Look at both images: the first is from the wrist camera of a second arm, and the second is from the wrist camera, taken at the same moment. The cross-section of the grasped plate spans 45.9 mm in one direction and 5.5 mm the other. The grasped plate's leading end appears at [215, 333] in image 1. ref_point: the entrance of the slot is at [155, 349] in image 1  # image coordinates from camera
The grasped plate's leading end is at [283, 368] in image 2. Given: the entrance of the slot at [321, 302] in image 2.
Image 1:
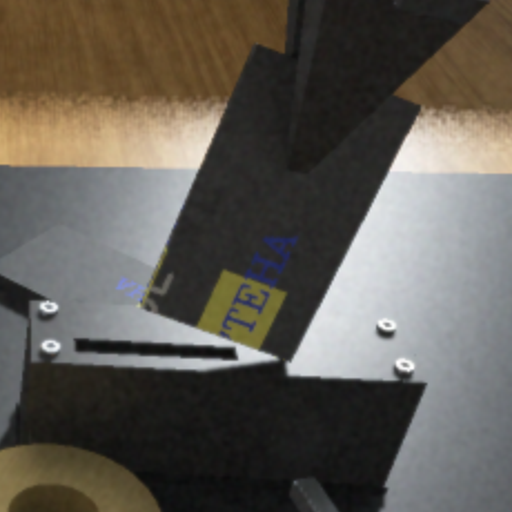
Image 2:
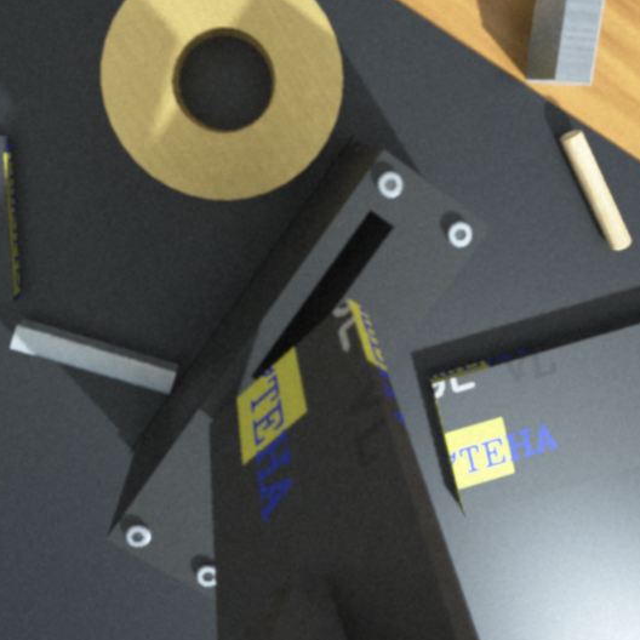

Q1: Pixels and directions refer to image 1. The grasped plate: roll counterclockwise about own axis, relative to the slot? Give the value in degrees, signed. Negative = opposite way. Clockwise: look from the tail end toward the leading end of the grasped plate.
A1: -5
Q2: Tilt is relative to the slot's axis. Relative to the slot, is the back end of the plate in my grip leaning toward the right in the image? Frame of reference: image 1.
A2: Yes
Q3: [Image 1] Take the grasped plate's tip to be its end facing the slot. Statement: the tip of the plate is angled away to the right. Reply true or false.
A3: false
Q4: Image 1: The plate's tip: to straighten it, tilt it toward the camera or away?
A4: Away, by 21°.
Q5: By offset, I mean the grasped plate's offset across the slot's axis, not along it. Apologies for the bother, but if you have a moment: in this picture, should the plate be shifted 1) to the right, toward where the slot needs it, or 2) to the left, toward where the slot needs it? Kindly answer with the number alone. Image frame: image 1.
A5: 2
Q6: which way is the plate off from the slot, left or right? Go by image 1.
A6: right
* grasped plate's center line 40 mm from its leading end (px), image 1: [277, 201]
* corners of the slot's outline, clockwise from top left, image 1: [73, 338], [235, 346], [239, 361], [74, 352]
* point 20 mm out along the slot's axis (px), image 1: [167, 291]
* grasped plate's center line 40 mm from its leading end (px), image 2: [312, 535]
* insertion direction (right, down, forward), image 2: [-0.08, -0.18, 0.98]
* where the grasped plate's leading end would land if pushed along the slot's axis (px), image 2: [282, 357]
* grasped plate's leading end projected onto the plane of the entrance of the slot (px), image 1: [210, 352]
